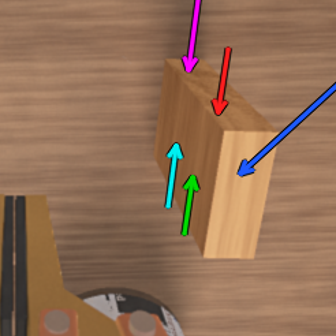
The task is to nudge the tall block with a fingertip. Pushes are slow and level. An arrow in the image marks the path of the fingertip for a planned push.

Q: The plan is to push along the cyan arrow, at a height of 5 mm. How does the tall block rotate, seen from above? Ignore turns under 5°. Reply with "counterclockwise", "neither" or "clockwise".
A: neither
